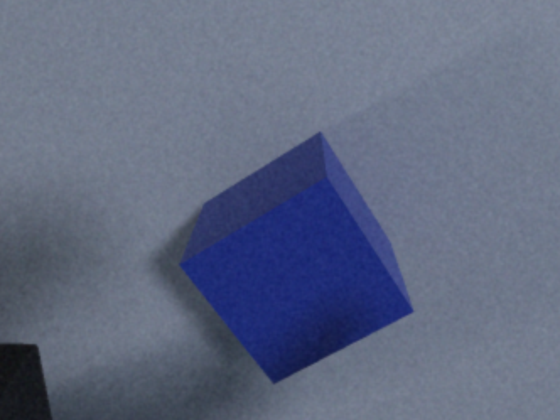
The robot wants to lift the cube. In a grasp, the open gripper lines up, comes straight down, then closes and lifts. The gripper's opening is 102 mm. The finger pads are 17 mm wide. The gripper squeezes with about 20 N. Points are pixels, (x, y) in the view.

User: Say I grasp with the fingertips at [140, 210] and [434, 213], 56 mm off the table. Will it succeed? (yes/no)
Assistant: no
